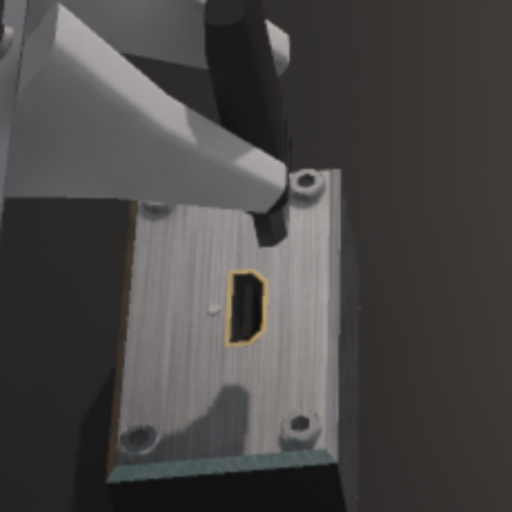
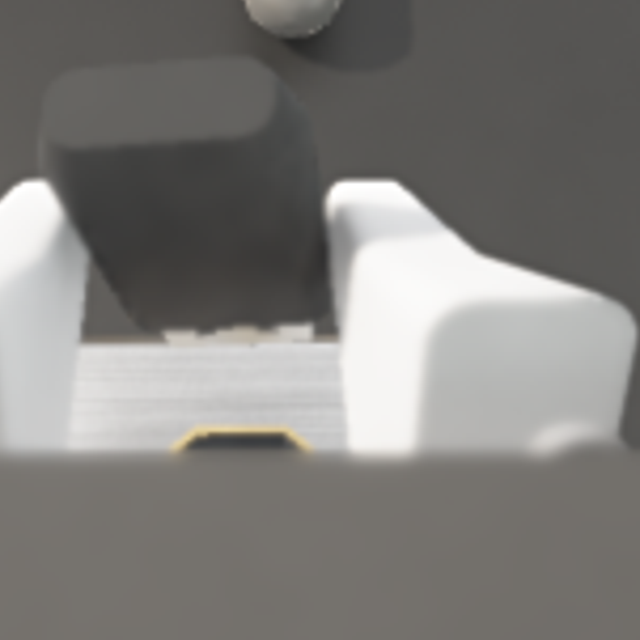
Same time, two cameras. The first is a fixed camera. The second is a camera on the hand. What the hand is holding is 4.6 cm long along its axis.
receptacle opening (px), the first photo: (247, 307)
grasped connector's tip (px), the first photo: (275, 217)
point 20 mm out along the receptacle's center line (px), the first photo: (229, 228)
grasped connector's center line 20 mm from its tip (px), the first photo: (254, 123)
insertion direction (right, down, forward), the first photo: [0.02, 0.71, 0.70]
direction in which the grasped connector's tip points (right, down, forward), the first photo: [0.06, 0.78, 0.62]
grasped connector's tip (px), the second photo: (241, 324)
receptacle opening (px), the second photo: (241, 455)
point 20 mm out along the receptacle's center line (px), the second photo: (239, 403)
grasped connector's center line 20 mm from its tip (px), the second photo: (212, 248)
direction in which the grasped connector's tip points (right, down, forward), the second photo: [0.15, 0.38, 0.91]
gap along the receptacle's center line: 22 mm
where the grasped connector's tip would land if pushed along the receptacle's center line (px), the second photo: (243, 390)
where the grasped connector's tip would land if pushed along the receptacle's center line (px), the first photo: (293, 304)

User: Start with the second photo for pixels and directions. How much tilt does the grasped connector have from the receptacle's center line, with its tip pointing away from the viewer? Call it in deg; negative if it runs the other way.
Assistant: 2

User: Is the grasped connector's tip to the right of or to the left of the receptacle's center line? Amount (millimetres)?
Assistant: 0 mm

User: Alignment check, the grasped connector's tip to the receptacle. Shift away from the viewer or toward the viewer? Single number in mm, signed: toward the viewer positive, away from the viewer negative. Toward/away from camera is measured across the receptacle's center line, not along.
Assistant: 8

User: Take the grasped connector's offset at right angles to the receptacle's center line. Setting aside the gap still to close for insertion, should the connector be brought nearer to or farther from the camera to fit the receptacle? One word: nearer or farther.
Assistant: nearer

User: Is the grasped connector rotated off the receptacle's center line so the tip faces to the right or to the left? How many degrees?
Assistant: 7 degrees right

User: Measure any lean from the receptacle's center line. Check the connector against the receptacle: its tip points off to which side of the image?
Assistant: Right
